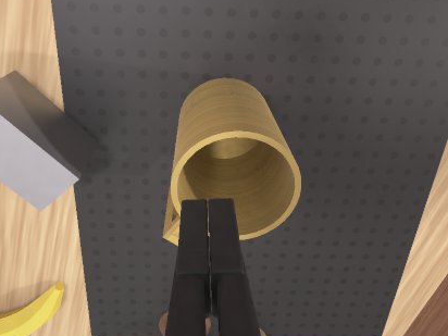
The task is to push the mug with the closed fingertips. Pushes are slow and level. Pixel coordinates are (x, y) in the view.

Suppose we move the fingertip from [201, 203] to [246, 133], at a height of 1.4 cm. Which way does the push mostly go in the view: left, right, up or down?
up

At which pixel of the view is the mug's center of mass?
[222, 150]

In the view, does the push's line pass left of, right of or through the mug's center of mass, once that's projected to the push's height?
Right of it

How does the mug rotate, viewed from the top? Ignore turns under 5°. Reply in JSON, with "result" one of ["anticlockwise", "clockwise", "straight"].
{"result": "anticlockwise"}
